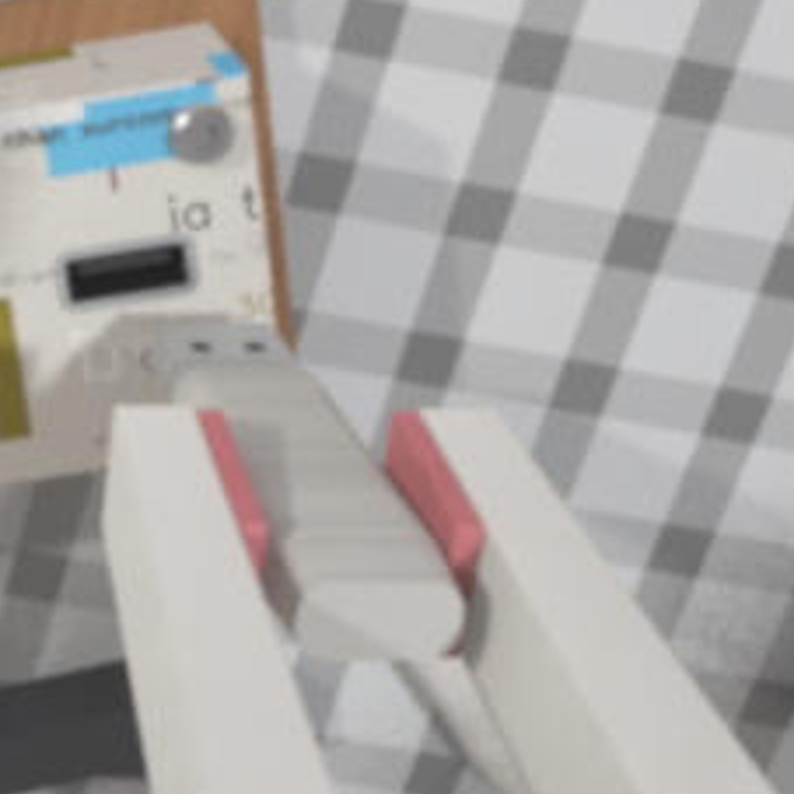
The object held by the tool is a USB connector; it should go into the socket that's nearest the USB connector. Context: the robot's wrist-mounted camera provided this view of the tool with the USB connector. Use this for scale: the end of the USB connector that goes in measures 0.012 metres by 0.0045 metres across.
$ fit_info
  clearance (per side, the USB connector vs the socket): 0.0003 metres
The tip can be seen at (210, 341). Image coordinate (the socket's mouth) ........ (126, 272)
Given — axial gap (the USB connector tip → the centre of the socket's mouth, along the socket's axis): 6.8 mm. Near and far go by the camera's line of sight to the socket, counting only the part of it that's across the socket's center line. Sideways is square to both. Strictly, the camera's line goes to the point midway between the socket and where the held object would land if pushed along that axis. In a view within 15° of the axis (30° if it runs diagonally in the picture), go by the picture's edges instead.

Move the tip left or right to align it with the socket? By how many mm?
left, 4.6 mm

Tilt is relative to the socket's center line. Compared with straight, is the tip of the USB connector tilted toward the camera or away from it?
The tip is tilted 2° away from the camera.

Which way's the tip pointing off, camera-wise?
Away from the camera.

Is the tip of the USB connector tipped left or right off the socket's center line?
left

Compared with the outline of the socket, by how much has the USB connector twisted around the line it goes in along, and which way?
Clockwise, 11°.

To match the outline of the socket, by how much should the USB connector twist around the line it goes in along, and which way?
Anticlockwise, 11°.

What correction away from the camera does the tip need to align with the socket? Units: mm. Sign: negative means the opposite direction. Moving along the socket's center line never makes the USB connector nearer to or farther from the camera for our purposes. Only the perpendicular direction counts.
-7.1

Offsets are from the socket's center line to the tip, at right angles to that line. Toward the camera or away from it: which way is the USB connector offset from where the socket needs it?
Away

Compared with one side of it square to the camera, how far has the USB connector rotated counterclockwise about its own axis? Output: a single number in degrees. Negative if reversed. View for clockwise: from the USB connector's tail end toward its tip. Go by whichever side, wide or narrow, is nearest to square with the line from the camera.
-32
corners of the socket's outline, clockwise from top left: (63, 260), (184, 240), (189, 284), (69, 304)
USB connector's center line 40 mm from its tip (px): (353, 578)
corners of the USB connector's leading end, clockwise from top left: (152, 321), (270, 321), (267, 361), (149, 362)
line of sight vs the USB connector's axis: 31°
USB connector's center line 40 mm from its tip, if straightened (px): (340, 597)
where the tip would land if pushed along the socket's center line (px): (193, 309)
